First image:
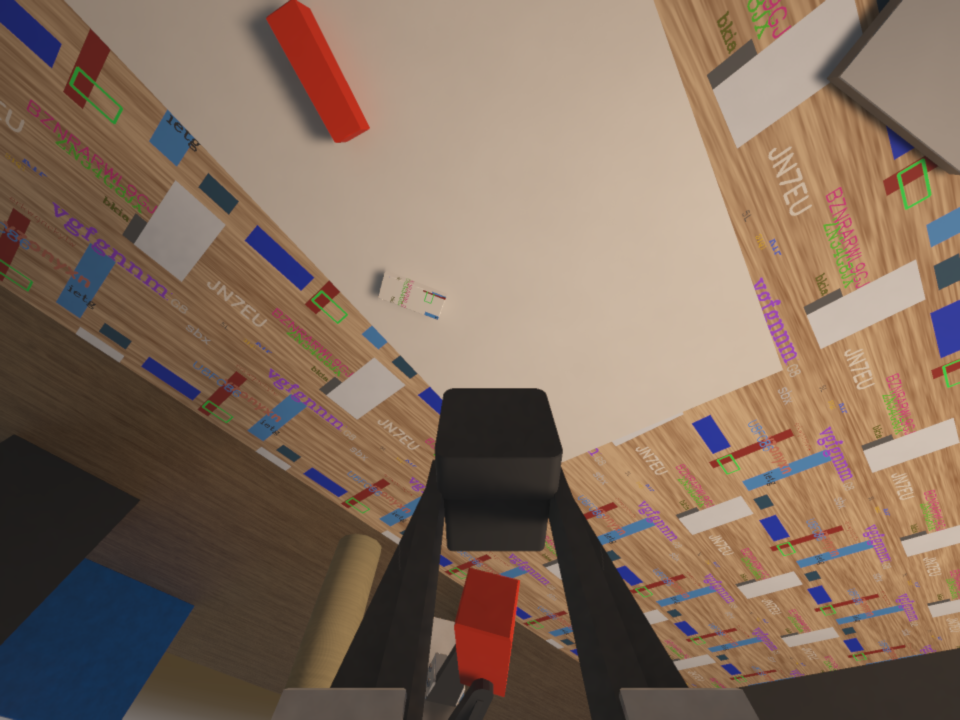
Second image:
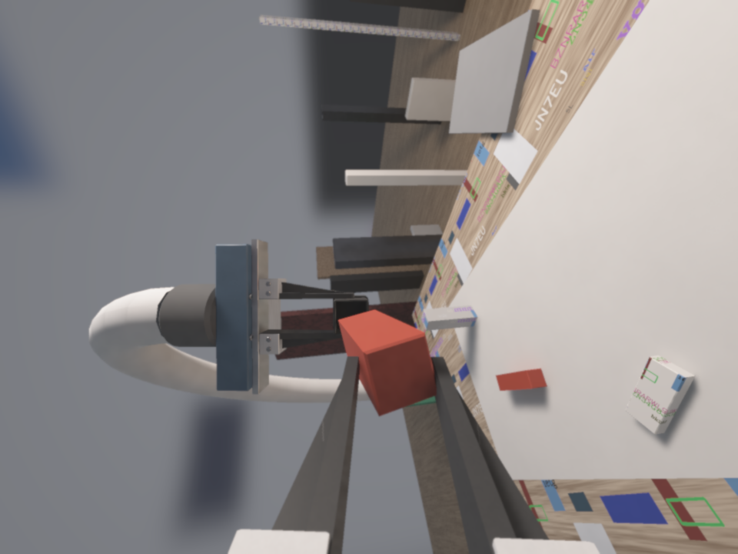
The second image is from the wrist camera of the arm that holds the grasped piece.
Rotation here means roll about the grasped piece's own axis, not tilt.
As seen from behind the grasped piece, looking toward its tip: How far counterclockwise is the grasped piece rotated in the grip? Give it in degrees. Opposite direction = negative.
14

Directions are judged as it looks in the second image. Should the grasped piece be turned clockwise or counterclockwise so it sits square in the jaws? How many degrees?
14° clockwise

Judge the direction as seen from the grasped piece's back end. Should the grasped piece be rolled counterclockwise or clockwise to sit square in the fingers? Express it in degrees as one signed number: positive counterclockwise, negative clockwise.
-14
